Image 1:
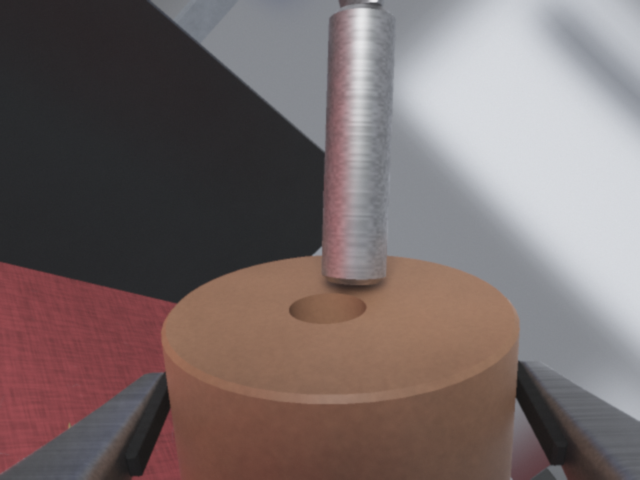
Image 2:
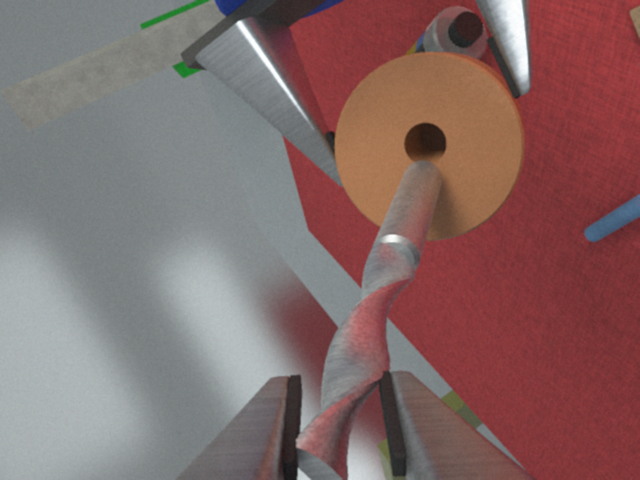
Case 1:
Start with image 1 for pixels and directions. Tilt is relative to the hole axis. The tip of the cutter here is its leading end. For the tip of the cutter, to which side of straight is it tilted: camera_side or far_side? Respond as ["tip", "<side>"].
["tip", "camera_side"]
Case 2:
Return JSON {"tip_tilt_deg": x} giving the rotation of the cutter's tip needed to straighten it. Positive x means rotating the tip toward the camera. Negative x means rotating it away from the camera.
{"tip_tilt_deg": -11.3}
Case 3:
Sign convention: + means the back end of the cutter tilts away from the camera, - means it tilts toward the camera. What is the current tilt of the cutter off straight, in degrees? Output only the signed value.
+11.3
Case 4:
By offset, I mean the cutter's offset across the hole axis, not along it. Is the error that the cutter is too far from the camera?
Yes
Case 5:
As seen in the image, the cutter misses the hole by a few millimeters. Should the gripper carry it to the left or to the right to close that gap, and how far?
To the left, 4 mm
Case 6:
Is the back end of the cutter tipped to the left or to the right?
right
